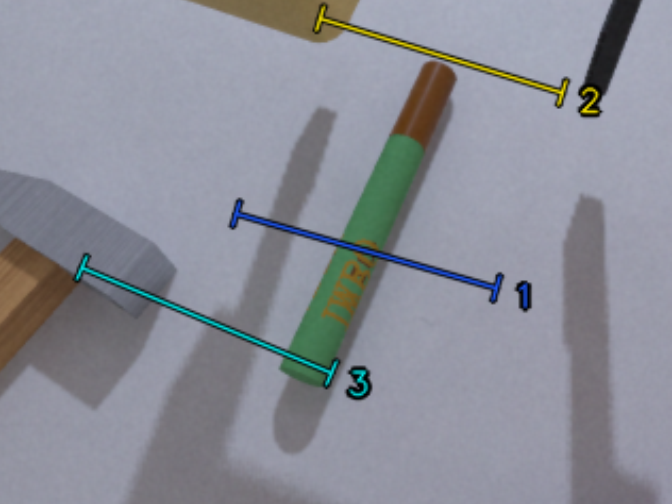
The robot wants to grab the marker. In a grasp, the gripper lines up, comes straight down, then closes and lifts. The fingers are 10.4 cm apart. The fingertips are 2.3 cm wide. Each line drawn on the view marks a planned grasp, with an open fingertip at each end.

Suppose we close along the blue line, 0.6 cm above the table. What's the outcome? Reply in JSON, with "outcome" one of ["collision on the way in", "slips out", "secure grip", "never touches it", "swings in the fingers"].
{"outcome": "secure grip"}
